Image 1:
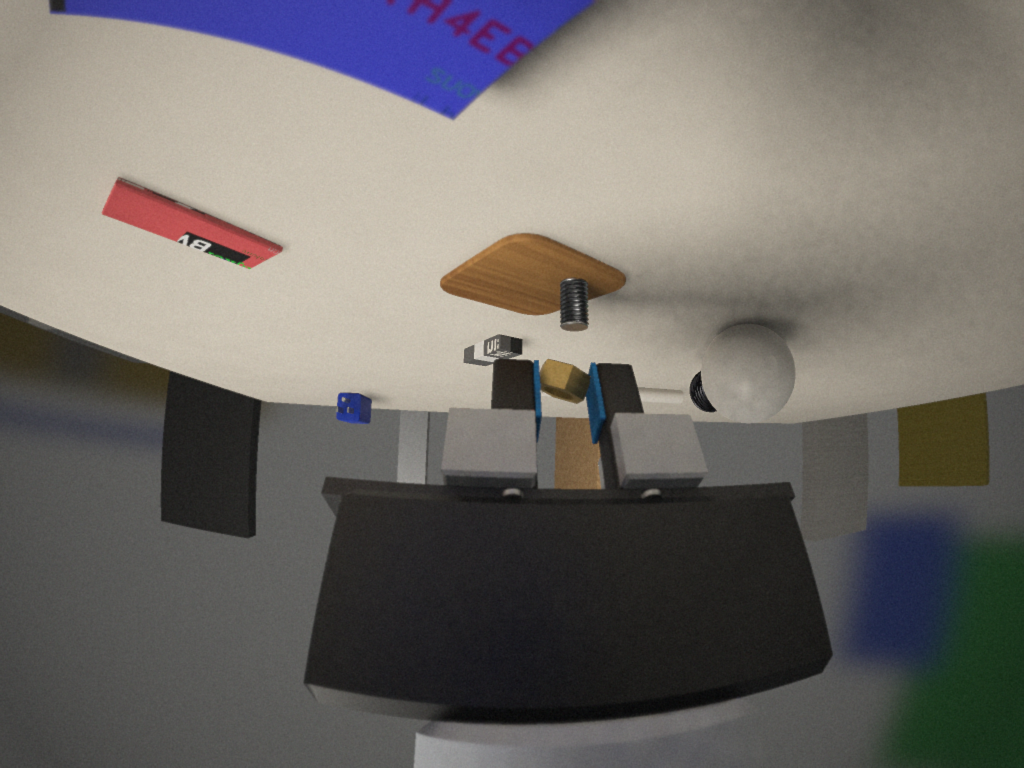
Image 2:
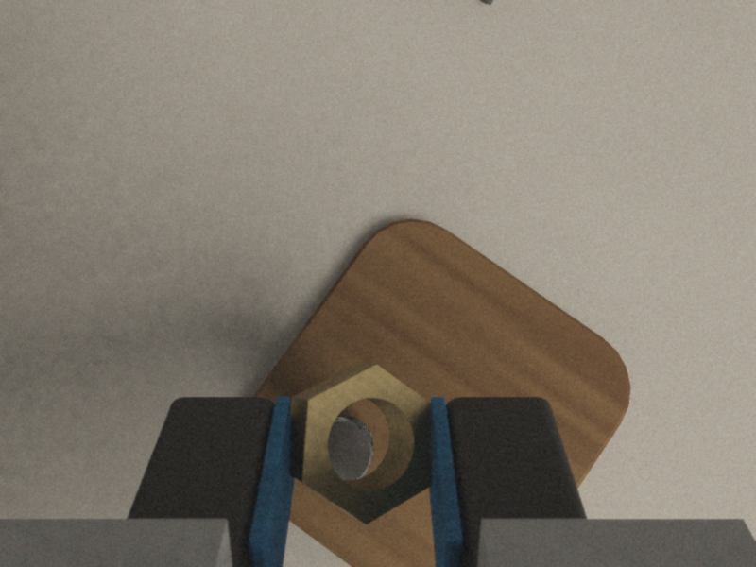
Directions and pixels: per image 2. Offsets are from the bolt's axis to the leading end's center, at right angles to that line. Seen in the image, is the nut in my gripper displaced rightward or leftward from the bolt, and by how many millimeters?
Rightward, 2 mm
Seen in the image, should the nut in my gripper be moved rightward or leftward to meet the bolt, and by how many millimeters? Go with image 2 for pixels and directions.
Leftward, 2 mm
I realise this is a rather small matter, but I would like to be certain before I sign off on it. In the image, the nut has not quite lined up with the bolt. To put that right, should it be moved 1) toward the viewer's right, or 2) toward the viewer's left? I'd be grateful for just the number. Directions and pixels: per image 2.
2
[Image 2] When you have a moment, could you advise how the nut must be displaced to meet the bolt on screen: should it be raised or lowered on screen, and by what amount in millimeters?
Lowered, 3 mm
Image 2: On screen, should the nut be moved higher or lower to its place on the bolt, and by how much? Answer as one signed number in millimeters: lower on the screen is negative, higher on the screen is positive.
-3 mm
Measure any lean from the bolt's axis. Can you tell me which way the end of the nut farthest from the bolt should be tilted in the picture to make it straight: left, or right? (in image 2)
Left
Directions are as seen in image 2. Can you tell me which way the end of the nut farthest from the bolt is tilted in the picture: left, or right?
Right
